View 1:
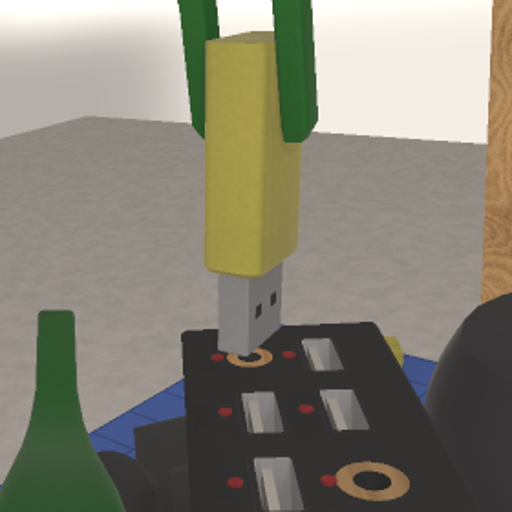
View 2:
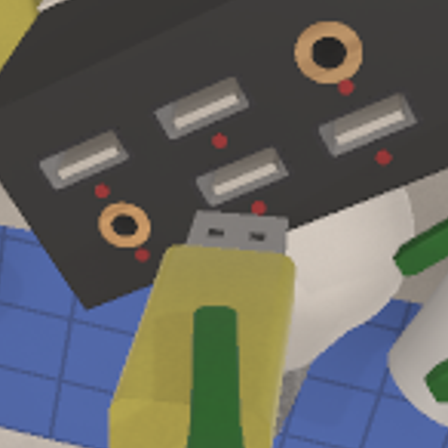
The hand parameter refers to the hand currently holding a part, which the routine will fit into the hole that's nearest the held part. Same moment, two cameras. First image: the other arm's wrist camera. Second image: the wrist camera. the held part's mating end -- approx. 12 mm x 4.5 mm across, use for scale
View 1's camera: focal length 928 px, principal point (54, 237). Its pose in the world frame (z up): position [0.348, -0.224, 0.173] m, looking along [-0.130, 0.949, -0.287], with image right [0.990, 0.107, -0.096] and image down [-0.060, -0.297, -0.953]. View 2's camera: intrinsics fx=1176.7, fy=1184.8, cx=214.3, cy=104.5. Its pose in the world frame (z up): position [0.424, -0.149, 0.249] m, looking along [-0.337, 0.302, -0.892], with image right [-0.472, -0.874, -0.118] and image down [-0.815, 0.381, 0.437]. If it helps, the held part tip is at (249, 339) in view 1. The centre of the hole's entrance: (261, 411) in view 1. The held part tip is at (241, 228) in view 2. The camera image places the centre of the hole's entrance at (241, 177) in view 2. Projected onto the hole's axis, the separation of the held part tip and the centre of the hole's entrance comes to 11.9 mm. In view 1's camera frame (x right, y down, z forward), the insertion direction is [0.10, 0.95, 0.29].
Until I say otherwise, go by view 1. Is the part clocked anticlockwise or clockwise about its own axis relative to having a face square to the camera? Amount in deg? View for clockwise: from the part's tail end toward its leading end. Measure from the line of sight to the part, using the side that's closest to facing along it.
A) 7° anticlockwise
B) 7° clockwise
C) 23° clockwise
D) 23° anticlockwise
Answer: C
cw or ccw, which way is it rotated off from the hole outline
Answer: cw
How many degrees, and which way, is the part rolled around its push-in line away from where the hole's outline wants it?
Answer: 29° clockwise.
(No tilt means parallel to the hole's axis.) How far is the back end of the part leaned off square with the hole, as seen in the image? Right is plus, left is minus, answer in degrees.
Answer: 3°
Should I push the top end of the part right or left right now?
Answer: Left
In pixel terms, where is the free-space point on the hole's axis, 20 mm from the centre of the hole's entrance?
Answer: (257, 283)
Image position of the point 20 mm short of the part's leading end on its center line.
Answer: (253, 203)
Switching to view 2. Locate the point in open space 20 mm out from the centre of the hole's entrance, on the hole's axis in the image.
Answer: (225, 256)
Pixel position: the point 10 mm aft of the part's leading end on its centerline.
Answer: (231, 268)
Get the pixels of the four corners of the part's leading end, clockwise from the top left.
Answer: (196, 209), (288, 217), (286, 247), (196, 239)
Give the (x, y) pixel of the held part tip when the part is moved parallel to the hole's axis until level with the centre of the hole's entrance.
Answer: (250, 183)
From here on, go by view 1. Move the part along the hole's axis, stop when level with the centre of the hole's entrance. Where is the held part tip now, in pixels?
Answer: (252, 414)
